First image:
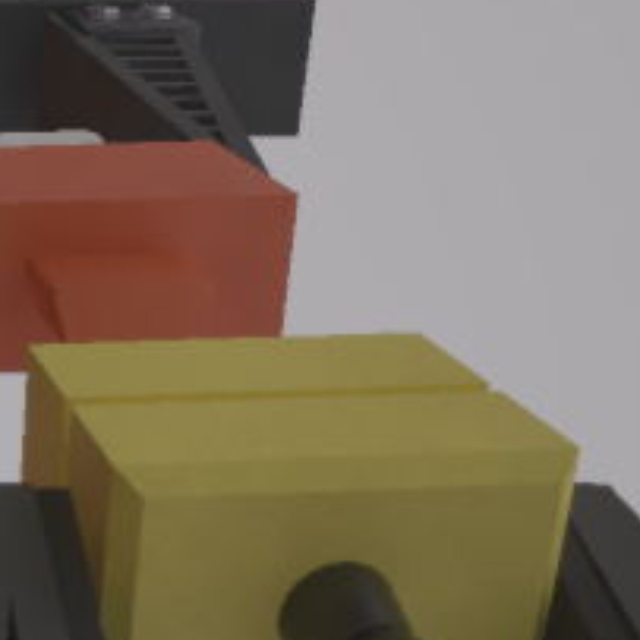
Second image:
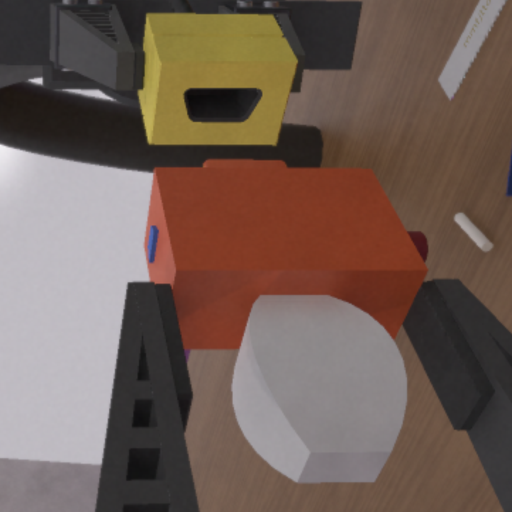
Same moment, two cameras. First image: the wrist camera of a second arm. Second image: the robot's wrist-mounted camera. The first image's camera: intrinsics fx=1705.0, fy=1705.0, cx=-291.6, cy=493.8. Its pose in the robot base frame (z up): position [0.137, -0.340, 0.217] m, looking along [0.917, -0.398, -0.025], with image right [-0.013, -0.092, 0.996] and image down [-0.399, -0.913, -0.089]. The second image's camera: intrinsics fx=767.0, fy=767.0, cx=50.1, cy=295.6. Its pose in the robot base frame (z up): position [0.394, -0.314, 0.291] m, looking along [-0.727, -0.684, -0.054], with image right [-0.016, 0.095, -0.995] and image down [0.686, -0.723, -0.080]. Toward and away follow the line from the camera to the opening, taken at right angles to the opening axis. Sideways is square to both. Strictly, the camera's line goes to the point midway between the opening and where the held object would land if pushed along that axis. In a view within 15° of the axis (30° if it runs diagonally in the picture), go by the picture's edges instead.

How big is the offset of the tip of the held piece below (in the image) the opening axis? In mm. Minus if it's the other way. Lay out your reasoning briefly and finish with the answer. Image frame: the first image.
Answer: Leading end at (130, 319), opening at (208, 463)
Gap along the axis ≈ 27.8 mm
Pushed straight in, it lands at (237, 435)
Its miss has a component of 28.3 px toward the top of the picture
Scale that way ≈ 12.92 px/mm
Offset = 28.3 / 12.92 = 2.2 mm
So: -2.2

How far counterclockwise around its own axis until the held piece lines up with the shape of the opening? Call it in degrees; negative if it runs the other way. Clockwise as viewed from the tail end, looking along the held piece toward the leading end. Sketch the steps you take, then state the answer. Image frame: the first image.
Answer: Across its leading end, its midline runs from (54, 321) to (207, 316)
Matched to the opening, that would run from (54, 321) to (207, 316)
So it's rolled about 0°
So: 0

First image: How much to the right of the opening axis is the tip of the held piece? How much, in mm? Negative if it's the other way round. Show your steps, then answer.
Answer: Leading end at (130, 319), opening at (208, 463)
Gap along the axis ≈ 27.8 mm
Pushed straight in, it lands at (237, 435)
Its miss has a component of 25.2 px right
Scale that way ≈ 13.59 px/mm
Offset = 25.2 / 13.59 = 1.9 mm
So: 1.9
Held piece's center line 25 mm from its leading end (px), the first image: (61, 246)
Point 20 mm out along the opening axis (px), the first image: (132, 372)
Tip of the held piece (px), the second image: (241, 173)
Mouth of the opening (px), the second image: (220, 105)
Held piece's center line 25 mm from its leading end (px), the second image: (273, 266)
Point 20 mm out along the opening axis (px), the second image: (240, 159)
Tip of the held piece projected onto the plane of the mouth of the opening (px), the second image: (213, 96)
